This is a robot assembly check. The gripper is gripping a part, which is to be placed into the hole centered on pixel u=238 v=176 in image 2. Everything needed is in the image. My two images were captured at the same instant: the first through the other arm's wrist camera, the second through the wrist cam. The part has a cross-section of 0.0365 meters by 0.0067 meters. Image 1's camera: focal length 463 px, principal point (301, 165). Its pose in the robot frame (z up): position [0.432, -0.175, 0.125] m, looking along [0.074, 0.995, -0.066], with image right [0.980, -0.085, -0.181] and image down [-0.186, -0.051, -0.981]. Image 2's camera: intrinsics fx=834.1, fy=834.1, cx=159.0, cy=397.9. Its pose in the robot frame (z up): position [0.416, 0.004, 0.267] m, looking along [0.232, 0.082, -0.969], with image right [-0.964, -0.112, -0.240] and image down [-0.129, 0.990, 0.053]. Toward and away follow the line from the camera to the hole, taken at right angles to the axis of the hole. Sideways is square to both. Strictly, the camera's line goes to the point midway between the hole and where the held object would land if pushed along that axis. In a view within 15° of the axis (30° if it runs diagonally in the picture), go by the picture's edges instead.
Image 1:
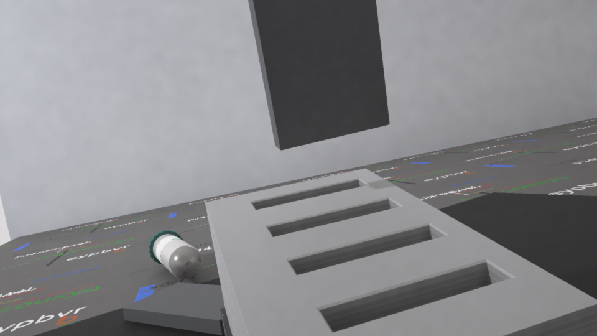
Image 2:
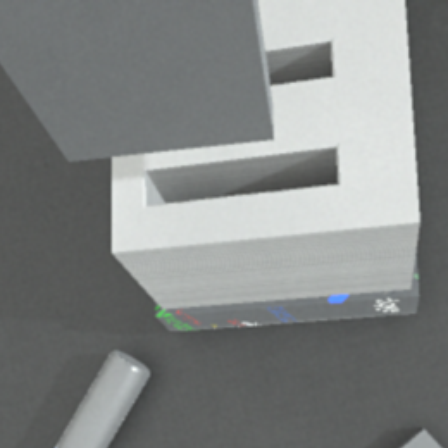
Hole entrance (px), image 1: (310, 193)
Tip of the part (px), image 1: (333, 135)
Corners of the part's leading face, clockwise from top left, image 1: (275, 146), (380, 121), (389, 124), (280, 150)
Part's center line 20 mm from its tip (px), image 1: (323, 71)
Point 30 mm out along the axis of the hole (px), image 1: (299, 101)
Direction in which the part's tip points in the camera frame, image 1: [0.16, 0.94, 0.29]
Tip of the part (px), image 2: (168, 134)
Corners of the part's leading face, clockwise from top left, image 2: (69, 127), (272, 104), (274, 140), (69, 162)
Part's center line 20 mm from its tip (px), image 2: (143, 71)
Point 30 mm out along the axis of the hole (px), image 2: (208, 95)
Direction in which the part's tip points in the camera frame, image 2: [0.20, 0.17, 0.96]
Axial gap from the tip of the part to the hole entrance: 17.7 mm
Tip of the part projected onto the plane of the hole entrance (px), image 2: (190, 176)
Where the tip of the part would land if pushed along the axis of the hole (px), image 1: (338, 188)
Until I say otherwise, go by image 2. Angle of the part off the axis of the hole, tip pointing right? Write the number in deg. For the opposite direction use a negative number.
-2
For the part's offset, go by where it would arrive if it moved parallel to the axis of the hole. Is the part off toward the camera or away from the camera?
away from the camera
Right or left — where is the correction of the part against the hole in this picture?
Right
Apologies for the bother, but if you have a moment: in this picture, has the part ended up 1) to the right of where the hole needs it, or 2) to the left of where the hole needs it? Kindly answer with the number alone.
2
